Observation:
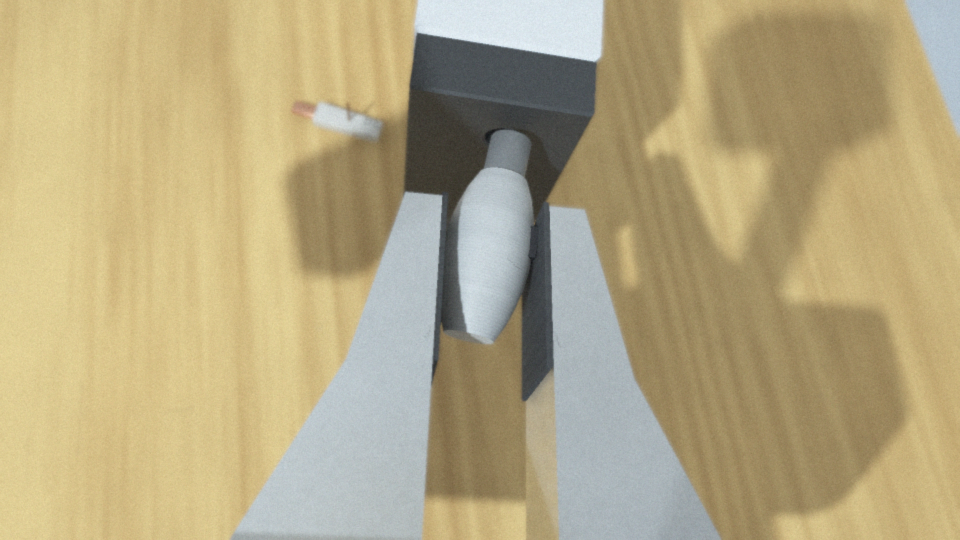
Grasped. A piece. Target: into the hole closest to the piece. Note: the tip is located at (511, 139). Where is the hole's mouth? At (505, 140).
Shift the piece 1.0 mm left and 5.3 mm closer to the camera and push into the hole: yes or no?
No. That move goes the wrong way. Tilt the piece's tail end 6.7° right and 2.8° closer to the camera, pivoting on its tip. Move the piece 1.0 mm left and 5.3 mm farther from the camera. Then push it straight in.
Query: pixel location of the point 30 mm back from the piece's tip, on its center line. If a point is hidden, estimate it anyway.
(474, 310)
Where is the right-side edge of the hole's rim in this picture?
(526, 142)
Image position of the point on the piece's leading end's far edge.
(510, 149)
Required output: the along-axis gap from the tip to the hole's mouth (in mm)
2.8 mm
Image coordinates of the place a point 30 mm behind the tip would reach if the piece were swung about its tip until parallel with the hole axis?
(496, 311)
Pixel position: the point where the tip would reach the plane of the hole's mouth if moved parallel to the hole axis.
(512, 125)
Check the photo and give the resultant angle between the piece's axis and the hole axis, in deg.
7.2°
